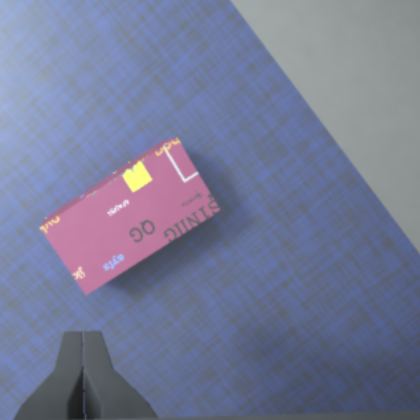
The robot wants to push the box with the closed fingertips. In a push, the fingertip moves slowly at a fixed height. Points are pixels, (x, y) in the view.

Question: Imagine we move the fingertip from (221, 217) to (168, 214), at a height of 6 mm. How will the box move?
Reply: It slides, and turns counterclockwise by about 5° (seen from above).
